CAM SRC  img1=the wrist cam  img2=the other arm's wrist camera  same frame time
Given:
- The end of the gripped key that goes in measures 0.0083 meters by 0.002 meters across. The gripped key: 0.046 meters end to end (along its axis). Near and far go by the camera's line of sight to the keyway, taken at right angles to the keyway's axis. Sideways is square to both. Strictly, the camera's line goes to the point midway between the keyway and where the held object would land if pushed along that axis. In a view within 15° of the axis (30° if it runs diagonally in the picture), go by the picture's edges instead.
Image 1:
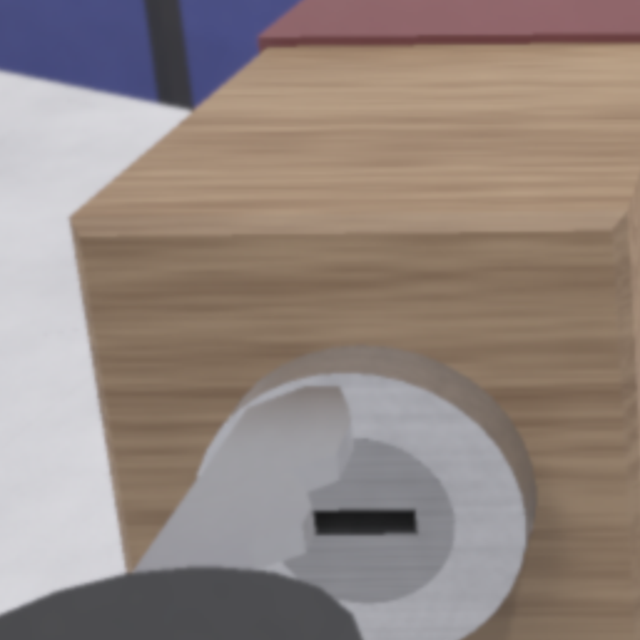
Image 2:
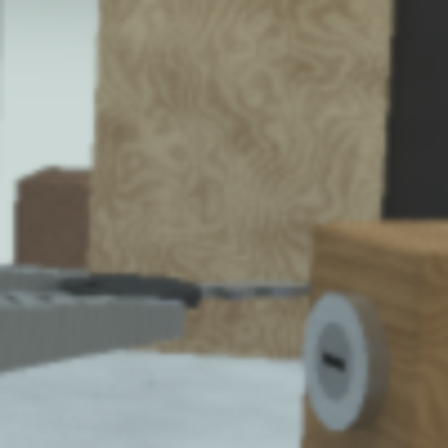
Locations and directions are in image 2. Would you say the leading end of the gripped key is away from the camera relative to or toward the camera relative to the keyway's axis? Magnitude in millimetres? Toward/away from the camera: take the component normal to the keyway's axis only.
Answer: toward, 2.9 mm
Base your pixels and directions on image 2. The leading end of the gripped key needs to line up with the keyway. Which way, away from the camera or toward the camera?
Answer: away
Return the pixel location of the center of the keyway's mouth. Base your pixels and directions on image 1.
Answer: [360, 522]
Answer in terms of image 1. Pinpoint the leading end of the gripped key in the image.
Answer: [323, 398]
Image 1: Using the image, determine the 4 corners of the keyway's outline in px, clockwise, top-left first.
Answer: [302, 509], [415, 508], [418, 534], [305, 535]
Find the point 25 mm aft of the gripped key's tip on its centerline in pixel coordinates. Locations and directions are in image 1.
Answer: [189, 616]
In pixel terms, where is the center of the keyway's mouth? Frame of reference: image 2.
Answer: [333, 361]
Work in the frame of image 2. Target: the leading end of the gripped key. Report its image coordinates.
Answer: [309, 288]
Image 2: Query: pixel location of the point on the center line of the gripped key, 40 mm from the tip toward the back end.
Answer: [99, 293]
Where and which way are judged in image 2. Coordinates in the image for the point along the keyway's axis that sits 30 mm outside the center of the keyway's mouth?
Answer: [181, 367]
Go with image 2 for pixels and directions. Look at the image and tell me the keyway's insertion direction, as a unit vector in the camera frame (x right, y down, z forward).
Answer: [0.91, 0.00, 0.43]
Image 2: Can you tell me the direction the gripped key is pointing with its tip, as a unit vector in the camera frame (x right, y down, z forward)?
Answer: [0.91, 0.00, 0.43]
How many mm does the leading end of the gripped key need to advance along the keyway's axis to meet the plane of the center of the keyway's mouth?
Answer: 6.0 mm
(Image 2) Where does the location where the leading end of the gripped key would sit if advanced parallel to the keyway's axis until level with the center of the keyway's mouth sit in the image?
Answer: [338, 288]
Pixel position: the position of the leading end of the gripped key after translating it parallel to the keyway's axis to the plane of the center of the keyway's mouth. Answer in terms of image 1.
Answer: [347, 359]
